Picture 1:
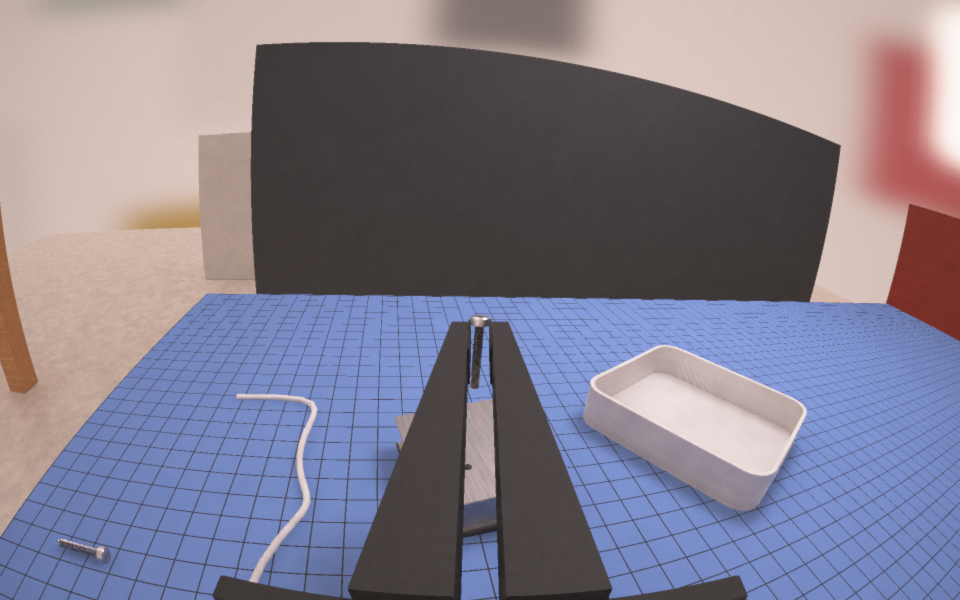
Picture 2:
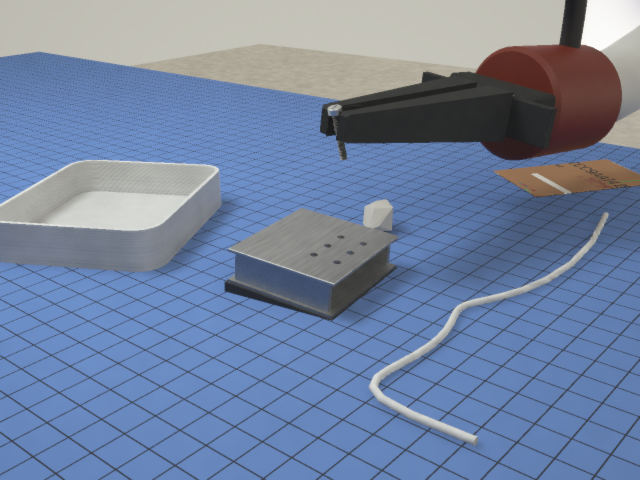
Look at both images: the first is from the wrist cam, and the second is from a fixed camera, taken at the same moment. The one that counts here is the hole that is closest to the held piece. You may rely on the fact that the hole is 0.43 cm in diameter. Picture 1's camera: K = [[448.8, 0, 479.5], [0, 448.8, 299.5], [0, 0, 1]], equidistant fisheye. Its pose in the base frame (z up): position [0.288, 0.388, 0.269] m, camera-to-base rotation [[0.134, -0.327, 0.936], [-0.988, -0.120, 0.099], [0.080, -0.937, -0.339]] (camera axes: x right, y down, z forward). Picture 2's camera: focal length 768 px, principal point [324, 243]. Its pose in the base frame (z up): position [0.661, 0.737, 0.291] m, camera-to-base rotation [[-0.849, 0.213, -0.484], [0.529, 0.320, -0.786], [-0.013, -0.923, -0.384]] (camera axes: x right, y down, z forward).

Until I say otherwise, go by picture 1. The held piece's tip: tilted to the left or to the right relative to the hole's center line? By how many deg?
5.2 degrees left

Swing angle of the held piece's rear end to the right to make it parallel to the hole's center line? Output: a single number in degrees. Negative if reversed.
-5.2

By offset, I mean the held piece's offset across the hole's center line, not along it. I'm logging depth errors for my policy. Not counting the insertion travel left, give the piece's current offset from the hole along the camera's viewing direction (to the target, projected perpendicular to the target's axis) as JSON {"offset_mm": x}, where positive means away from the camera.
{"offset_mm": -1}

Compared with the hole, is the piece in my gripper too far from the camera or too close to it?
It's too close to the camera.

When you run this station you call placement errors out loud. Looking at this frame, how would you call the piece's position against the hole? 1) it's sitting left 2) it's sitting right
2

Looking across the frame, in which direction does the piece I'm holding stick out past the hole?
To the right.

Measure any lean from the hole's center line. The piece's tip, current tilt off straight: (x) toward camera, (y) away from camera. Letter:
x

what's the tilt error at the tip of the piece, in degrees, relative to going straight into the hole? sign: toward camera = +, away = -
+13.8°
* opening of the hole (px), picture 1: [467, 467]
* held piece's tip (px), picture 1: [474, 388]
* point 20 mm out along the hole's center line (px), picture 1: [466, 433]
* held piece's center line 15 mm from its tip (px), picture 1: [477, 352]
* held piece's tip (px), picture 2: [343, 159]
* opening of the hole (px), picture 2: [340, 237]
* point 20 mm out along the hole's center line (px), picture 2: [343, 203]
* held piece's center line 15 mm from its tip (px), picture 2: [339, 133]
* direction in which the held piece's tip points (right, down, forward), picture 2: [0.18, 0.85, 0.49]
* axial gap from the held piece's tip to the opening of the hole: 44 mm
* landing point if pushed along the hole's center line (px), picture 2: [338, 234]
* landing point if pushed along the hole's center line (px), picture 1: [474, 468]
